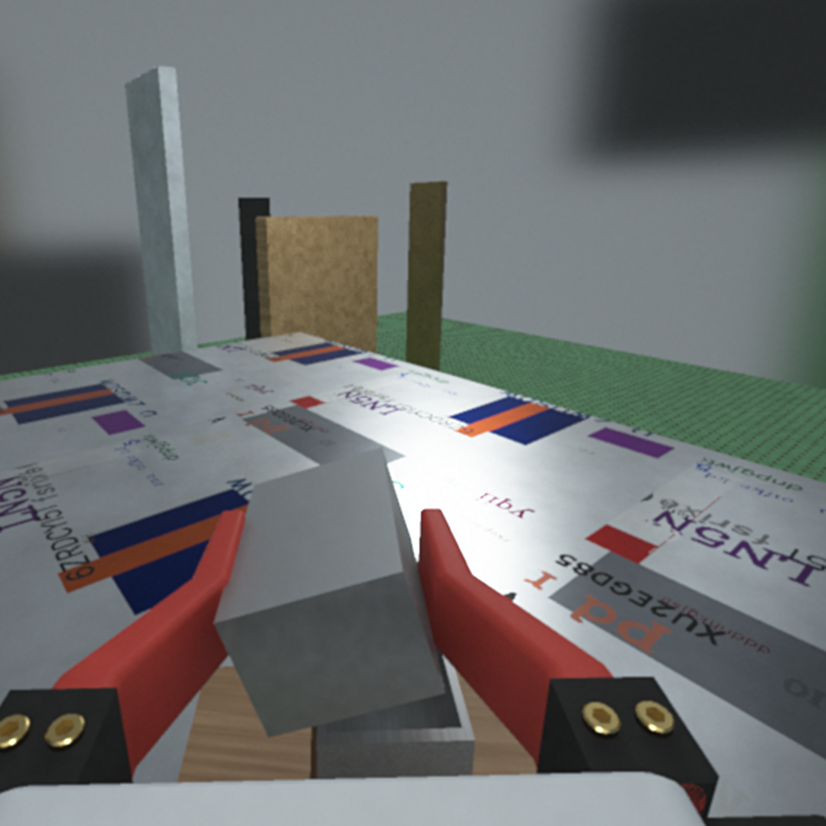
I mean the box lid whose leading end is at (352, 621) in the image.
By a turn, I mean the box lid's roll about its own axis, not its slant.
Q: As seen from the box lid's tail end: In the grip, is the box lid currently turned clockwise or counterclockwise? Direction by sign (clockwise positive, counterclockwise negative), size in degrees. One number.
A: 1

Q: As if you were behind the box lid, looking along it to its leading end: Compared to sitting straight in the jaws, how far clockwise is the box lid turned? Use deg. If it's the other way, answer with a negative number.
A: 1
